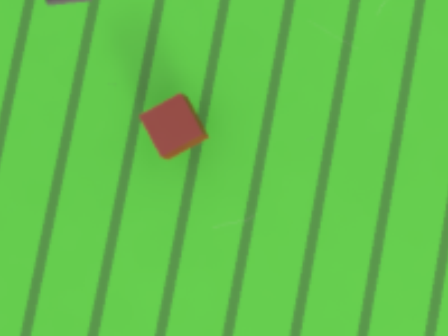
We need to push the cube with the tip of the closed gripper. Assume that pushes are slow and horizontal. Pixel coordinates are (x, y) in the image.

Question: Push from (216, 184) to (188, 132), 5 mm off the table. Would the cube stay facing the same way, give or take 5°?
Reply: No.
